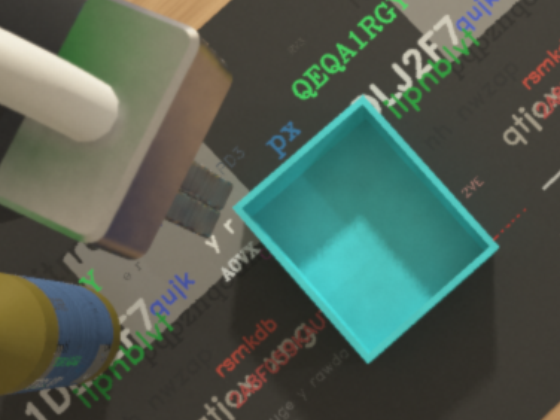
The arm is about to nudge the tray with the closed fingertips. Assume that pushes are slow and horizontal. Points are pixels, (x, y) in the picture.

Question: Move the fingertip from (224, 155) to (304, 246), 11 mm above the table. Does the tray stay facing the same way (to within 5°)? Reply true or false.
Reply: false
